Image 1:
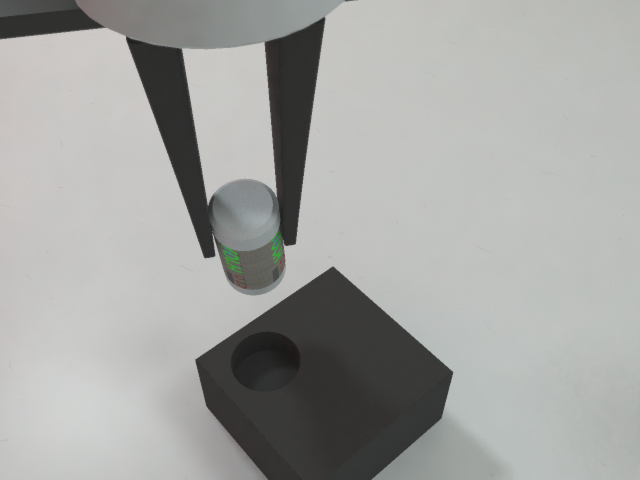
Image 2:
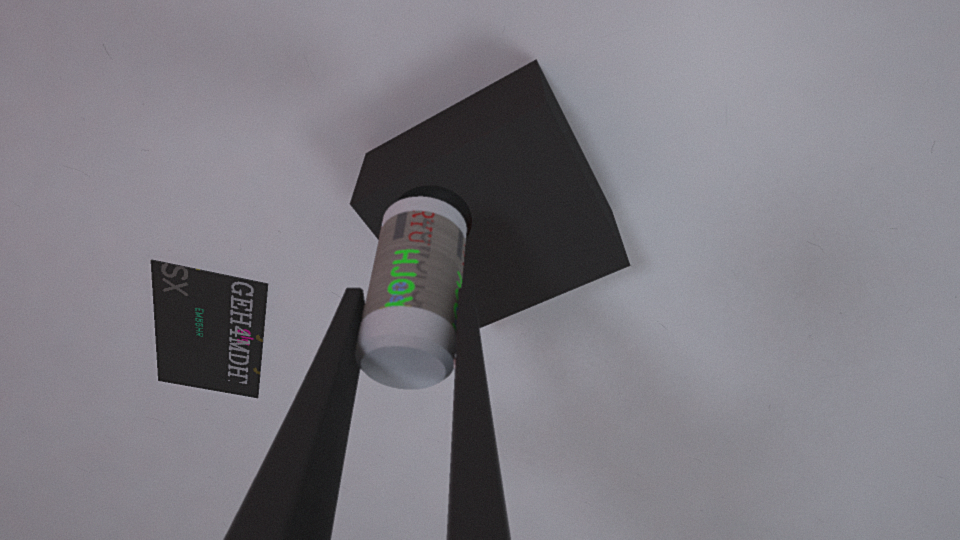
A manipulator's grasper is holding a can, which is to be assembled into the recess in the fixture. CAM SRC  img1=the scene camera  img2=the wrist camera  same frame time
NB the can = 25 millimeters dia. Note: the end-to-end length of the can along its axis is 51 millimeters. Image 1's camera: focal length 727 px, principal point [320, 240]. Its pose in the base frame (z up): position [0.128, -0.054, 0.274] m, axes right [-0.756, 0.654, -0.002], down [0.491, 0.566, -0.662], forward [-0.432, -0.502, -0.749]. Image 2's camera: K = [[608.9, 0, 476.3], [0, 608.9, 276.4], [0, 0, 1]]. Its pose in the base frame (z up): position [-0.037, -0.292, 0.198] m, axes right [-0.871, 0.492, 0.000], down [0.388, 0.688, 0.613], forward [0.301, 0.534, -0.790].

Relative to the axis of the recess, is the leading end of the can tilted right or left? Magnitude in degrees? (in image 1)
right, 2.4°
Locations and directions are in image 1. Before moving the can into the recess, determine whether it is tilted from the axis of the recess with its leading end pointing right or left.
right
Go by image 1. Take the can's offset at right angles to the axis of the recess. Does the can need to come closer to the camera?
Yes.
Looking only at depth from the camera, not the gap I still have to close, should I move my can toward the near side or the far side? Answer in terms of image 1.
Toward the near side.
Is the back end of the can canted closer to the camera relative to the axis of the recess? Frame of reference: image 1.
yes
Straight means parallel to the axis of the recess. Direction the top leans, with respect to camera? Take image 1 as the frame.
Toward the camera.
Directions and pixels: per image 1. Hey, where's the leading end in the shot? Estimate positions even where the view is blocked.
[255, 269]
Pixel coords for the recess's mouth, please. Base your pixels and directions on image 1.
[265, 360]
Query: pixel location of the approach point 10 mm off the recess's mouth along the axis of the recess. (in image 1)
[264, 347]
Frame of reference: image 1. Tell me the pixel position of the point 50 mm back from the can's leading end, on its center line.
[242, 206]
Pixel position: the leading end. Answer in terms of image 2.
[425, 222]
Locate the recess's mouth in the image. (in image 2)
[431, 220]
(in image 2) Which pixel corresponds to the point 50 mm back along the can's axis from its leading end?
[403, 366]
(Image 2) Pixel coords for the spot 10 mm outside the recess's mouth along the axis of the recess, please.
[430, 236]
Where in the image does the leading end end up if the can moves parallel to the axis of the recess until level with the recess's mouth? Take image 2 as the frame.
[432, 167]
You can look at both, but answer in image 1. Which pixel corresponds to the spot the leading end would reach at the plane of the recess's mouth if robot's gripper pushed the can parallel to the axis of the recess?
[261, 319]
